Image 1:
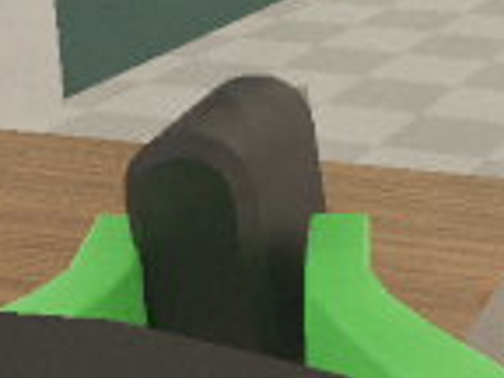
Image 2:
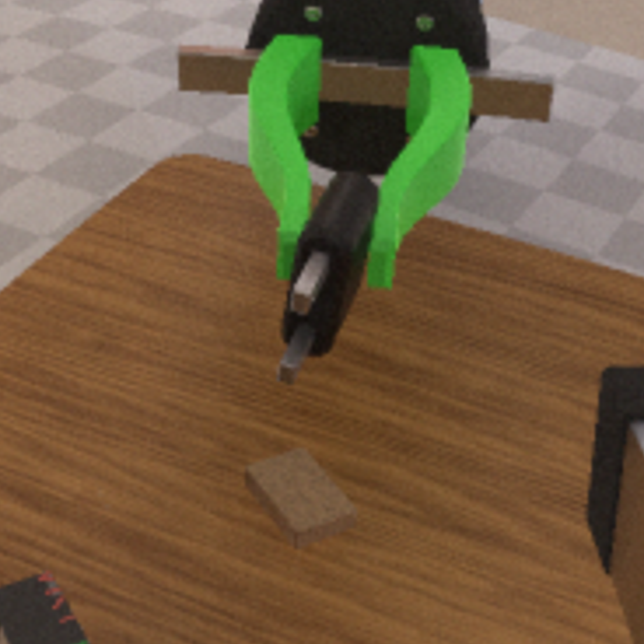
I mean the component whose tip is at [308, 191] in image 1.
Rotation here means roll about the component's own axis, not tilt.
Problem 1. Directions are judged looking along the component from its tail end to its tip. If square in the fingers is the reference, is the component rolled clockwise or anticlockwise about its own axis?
anticlockwise
